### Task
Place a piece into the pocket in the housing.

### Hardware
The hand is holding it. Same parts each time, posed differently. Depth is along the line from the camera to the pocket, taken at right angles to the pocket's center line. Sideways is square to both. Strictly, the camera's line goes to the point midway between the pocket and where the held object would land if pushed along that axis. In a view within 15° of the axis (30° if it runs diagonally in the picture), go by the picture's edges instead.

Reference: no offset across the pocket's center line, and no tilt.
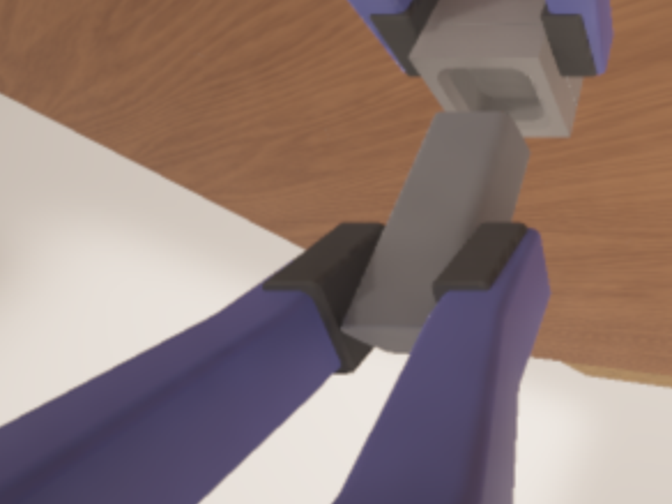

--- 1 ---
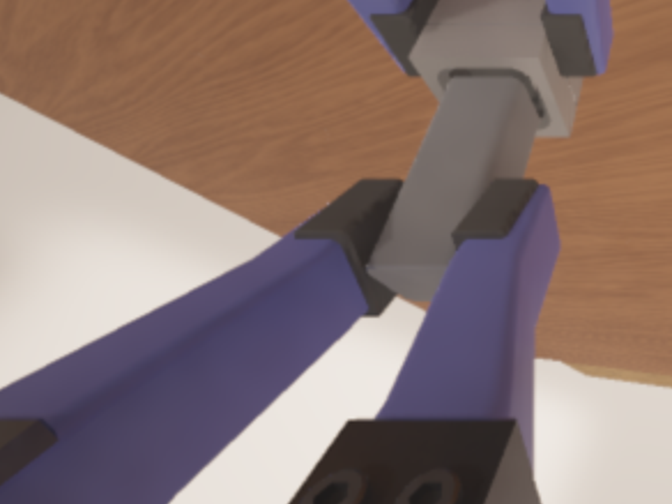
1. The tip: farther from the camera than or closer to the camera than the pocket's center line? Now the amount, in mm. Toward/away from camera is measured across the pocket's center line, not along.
0.2 mm closer
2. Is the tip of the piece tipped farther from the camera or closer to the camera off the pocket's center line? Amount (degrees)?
0 deg
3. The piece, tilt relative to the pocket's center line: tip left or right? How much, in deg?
0 deg
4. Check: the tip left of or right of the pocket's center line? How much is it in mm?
0.0 mm

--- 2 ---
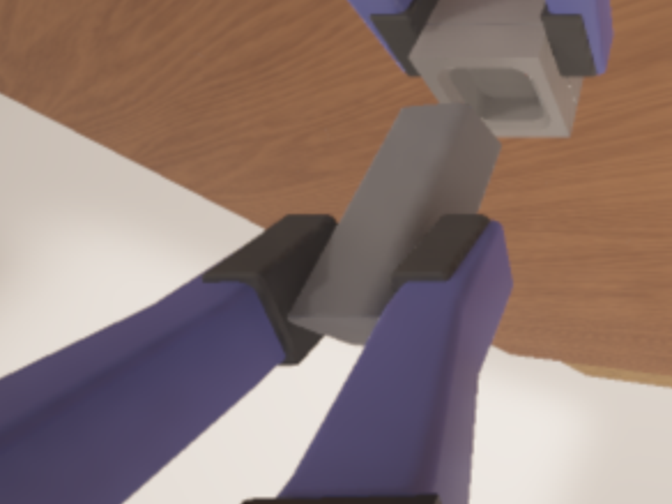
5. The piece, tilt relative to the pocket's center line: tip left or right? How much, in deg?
2 deg right
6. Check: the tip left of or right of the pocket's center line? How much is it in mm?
6.4 mm left

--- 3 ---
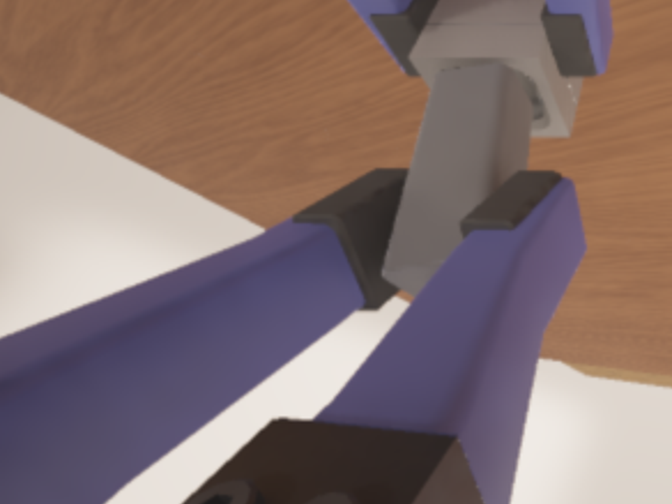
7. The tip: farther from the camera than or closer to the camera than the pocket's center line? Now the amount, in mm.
4.5 mm closer
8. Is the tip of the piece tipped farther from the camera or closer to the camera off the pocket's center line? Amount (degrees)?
5 deg farther
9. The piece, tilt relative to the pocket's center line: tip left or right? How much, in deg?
7 deg left
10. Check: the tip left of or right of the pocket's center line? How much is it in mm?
2.7 mm left

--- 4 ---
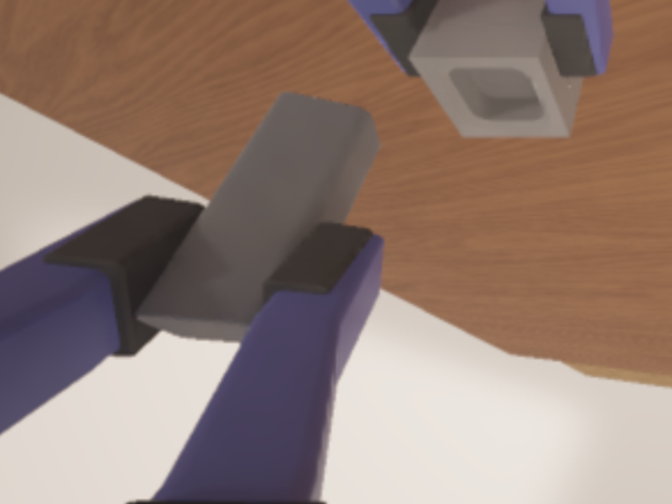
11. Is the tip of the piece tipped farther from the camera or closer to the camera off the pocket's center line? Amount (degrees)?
2 deg closer
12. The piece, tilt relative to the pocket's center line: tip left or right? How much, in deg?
1 deg left
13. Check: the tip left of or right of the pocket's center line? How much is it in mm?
27.3 mm left

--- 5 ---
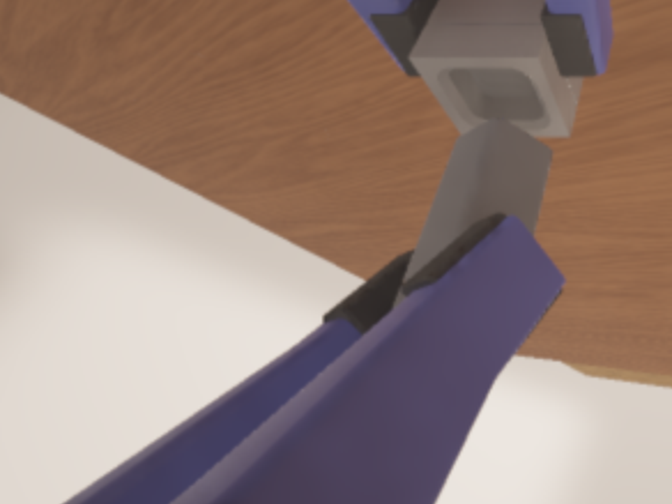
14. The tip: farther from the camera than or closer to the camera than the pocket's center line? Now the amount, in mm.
2.7 mm farther
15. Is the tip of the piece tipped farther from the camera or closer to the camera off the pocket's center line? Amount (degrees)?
0 deg
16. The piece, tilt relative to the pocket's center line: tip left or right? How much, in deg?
1 deg left
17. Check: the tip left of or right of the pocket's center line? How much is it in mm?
4.9 mm right
